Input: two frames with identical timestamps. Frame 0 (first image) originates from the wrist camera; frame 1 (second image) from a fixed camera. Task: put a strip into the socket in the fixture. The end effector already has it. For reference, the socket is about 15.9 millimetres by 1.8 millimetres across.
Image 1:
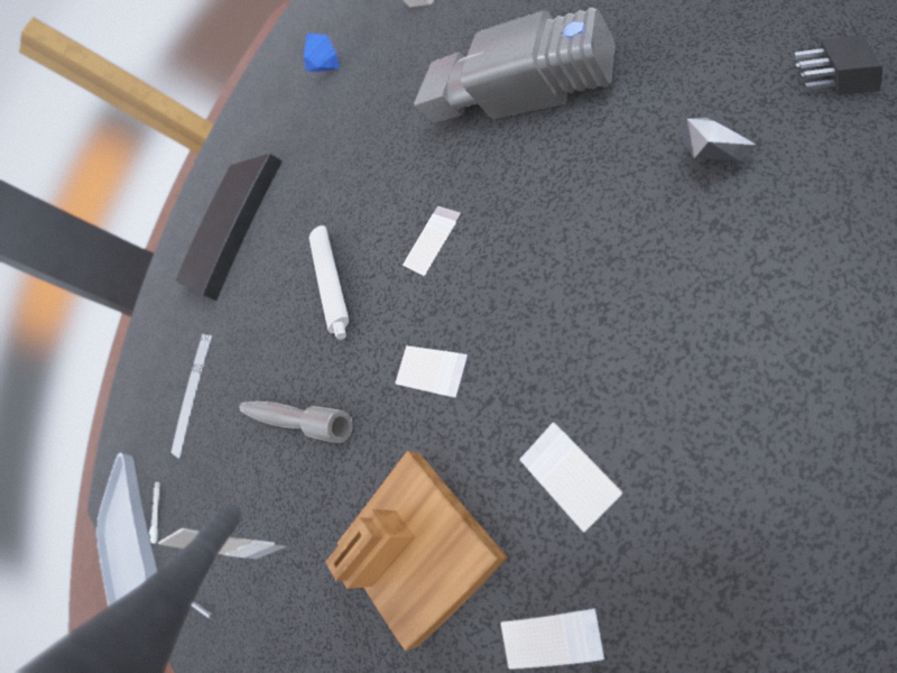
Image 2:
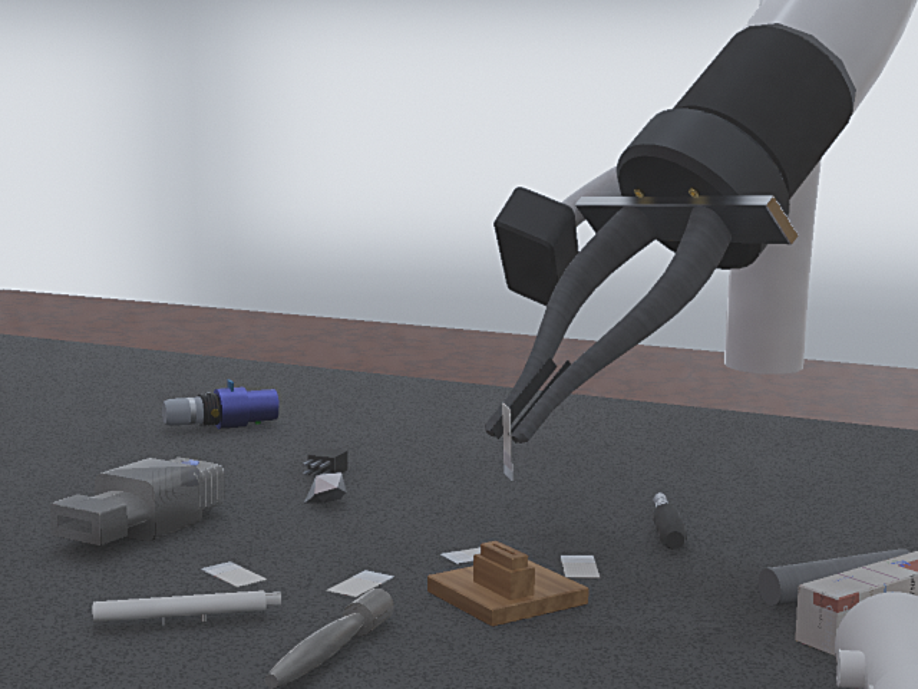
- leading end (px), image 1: x=270, y=551
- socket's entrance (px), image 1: x=346, y=550
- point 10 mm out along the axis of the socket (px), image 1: x=320, y=549
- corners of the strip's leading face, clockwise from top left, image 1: x=256, y=557, x=286, y=544, x=287, y=546, x=256, y=558
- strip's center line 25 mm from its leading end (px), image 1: x=184, y=539
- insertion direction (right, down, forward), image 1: [0.59, 0.32, 0.74]
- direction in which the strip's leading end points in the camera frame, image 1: [0.56, 0.38, 0.73]
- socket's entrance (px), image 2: x=504, y=549
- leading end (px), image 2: x=508, y=477
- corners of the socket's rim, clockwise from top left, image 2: x=490, y=544, x=494, y=543, x=517, y=554, x=514, y=554
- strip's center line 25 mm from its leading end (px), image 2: x=506, y=415
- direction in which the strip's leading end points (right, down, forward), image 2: [0.04, 0.99, 0.13]
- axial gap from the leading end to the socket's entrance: 2.89 cm
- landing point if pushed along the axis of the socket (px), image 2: x=507, y=547
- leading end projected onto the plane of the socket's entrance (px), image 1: x=352, y=553
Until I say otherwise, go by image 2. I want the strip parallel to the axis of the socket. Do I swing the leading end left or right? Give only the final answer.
left
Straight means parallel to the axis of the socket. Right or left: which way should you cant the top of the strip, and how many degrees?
Right, 3 degrees
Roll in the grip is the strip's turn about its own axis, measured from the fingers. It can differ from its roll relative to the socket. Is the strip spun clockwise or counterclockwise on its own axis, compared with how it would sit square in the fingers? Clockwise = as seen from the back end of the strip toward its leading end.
clockwise
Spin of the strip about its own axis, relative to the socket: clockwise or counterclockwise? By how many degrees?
clockwise, 24°
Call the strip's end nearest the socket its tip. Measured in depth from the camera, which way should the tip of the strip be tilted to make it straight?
Away from the camera
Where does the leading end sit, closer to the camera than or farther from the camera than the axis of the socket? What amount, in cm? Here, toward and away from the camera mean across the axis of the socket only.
farther, 0.25 cm
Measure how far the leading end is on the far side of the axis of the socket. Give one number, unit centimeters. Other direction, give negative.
0.25
